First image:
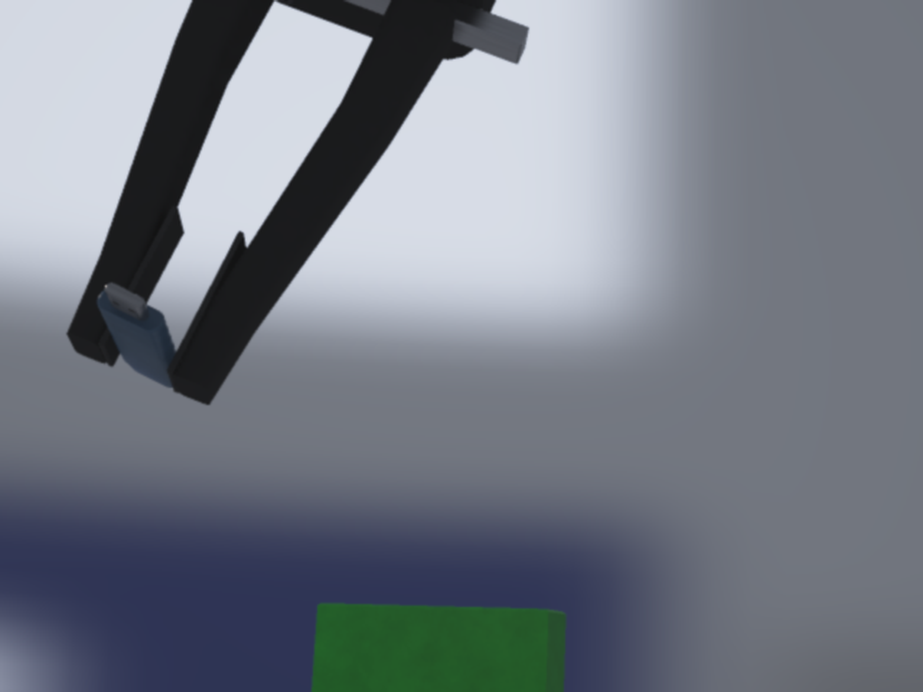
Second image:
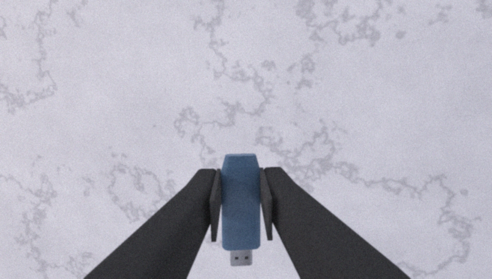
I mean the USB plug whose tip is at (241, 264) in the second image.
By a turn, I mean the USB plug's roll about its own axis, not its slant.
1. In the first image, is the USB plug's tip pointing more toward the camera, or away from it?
toward
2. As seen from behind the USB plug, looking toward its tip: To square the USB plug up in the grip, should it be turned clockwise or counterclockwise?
clockwise
